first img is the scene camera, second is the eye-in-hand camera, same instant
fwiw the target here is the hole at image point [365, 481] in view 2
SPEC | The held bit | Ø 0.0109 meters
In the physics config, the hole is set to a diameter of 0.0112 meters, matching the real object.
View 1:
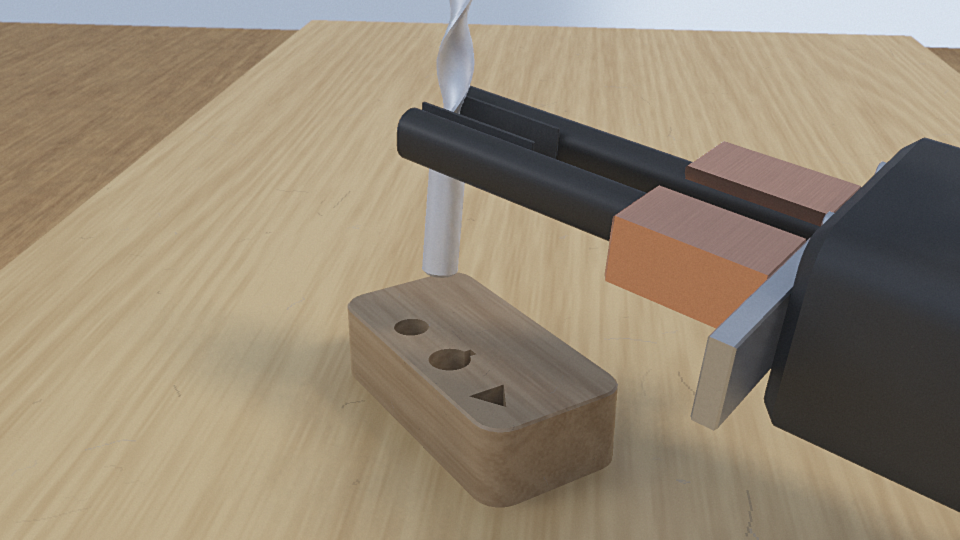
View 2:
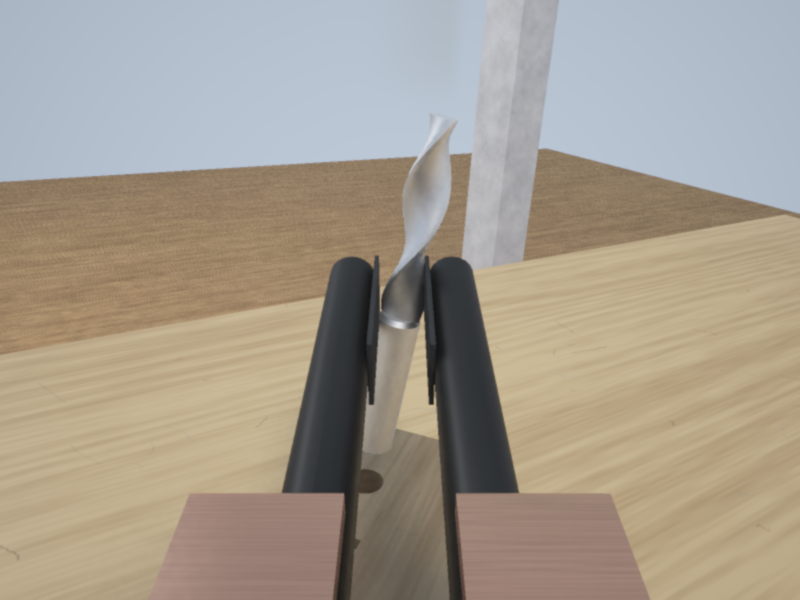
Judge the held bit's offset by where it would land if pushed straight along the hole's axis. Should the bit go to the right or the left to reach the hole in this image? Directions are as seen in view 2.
The left
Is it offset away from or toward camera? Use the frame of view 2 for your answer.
Toward
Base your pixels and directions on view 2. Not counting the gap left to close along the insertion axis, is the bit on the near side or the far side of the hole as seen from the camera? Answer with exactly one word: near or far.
near
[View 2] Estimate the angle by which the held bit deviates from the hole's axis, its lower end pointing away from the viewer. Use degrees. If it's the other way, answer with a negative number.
-0.3
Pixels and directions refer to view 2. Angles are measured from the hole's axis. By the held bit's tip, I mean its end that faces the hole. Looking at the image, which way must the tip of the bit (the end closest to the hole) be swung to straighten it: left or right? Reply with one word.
right
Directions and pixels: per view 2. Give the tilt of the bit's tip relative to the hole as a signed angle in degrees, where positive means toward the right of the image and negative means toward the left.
-8.3°
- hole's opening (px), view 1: (411, 327)
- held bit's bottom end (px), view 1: (439, 273)
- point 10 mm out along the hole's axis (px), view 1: (410, 299)
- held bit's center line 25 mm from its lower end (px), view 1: (445, 194)
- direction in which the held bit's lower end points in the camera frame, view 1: [-0.08, 0.94, 0.32]
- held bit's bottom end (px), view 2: (371, 444)
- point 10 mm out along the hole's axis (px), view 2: (366, 454)
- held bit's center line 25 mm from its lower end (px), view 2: (388, 366)
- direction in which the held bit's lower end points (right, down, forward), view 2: [-0.20, 0.90, 0.39]
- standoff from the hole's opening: 21.7 mm
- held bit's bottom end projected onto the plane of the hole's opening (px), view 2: (369, 506)
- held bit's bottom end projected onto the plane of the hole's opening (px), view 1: (440, 334)
